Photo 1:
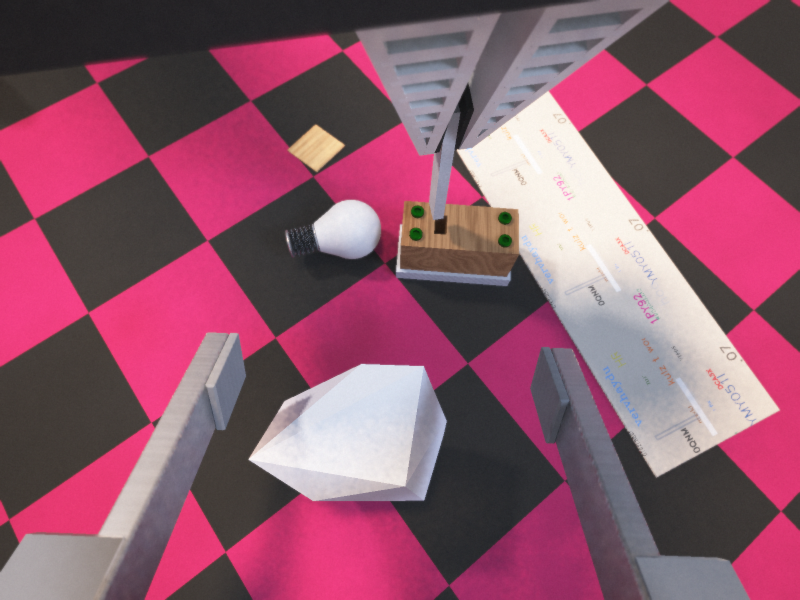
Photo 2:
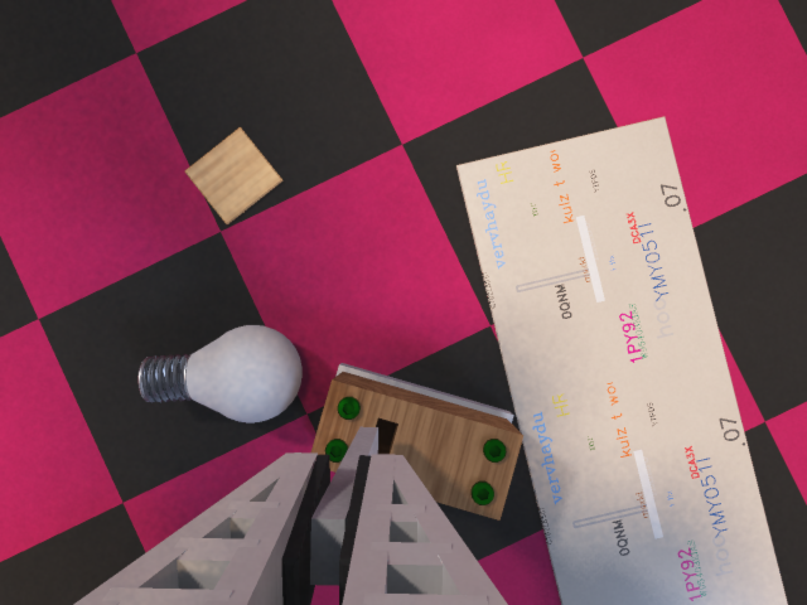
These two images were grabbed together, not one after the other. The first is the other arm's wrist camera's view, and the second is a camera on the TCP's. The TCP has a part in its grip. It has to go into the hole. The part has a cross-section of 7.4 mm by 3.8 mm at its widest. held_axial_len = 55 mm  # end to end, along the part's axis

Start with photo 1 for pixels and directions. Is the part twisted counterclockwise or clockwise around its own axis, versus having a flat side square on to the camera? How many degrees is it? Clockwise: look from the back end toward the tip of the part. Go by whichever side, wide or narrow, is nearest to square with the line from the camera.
counterclockwise, 19°

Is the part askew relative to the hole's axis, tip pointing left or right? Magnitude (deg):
right, 1°

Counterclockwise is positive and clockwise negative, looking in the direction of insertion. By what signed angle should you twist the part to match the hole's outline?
-15°
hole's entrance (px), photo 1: (440, 224)
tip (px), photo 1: (436, 210)
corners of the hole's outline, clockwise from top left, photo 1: (435, 214), (447, 215), (446, 234), (434, 233)
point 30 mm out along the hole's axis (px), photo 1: (449, 179)
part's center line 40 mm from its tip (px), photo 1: (445, 138)
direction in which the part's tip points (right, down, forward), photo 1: [0.00, 0.36, 0.93]
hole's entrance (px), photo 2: (383, 438)
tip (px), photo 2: (368, 444)
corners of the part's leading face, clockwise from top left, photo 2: (360, 426), (378, 427), (377, 462), (359, 462)
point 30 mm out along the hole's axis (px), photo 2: (375, 474)
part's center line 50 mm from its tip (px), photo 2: (333, 536)
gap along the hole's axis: 9.9 mm
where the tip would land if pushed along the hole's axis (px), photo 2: (371, 435)
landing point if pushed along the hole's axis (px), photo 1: (433, 224)
